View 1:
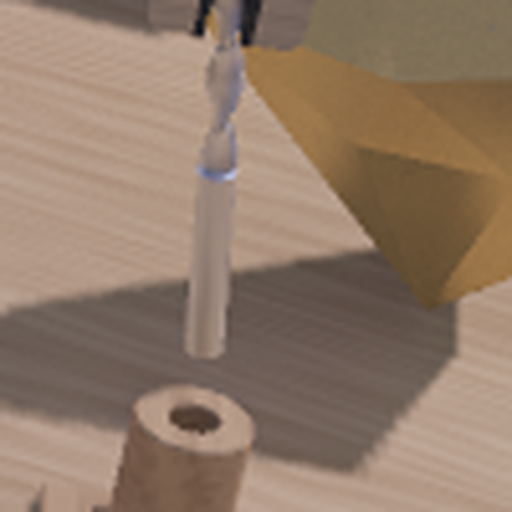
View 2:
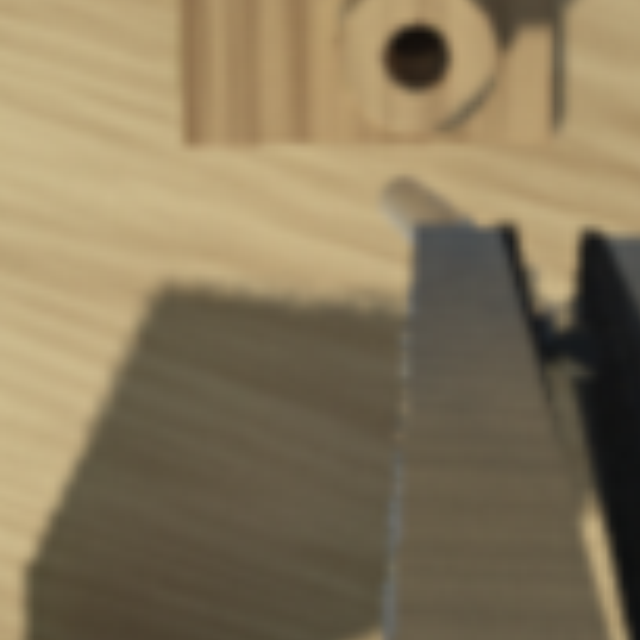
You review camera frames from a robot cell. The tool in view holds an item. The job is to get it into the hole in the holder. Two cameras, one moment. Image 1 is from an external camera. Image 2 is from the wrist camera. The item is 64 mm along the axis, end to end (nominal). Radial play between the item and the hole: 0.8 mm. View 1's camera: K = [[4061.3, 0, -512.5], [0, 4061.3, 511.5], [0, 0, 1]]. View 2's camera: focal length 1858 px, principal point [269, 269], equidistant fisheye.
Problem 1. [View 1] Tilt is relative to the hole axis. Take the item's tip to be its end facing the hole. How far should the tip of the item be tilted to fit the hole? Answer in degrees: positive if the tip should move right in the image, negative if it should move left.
-7°

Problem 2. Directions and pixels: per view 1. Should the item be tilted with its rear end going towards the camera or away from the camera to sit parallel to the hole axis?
Away

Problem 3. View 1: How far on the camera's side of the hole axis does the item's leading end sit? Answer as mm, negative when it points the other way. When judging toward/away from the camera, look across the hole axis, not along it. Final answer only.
-13

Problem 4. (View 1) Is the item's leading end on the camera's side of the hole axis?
No
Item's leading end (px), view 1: [203, 350]
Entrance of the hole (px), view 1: [194, 418]
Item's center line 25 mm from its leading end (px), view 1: [215, 190]
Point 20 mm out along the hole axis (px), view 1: [228, 280]
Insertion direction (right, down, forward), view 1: [-0.10, 0.81, 0.57]
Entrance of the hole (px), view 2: [418, 57]
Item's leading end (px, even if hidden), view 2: [403, 201]
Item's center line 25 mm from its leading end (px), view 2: [457, 245]
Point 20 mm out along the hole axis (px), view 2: [425, 103]
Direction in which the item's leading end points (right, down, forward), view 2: [-0.10, -0.18, 0.98]
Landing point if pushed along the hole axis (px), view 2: [403, 195]
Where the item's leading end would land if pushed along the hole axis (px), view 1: [200, 362]

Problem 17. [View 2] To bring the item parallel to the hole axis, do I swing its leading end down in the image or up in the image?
Up

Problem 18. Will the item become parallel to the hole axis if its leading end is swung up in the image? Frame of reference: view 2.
Yes
